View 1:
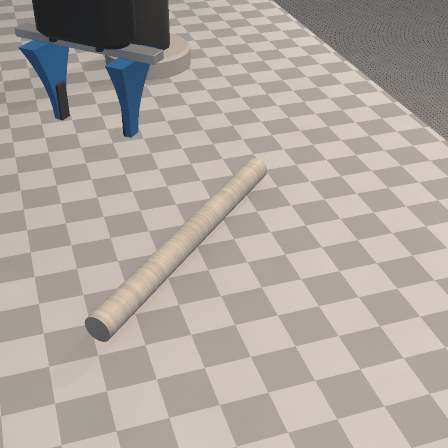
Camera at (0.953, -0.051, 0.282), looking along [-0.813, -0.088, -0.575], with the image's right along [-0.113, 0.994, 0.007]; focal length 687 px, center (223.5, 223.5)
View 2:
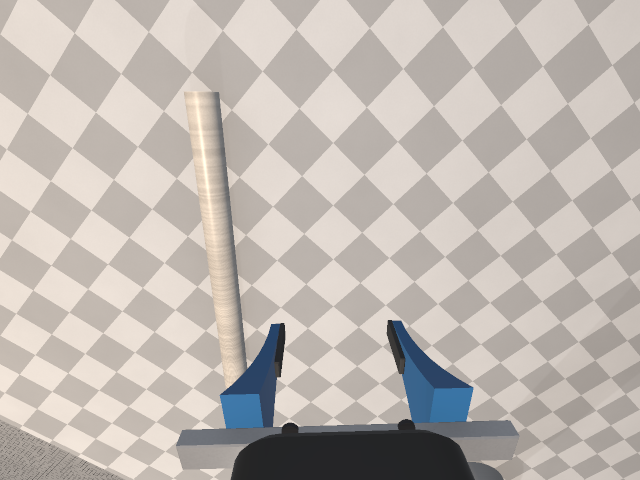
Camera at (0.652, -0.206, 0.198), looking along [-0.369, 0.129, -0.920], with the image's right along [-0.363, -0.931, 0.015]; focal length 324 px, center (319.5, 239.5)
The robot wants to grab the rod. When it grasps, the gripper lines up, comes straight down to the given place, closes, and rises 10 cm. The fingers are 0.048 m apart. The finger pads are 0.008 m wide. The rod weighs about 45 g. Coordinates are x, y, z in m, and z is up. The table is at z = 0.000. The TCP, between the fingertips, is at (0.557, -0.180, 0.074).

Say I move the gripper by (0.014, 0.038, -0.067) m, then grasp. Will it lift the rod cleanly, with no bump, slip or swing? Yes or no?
No

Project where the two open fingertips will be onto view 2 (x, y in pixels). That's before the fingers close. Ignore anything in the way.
(232, 264) and (305, 262)

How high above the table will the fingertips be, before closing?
0.007 m
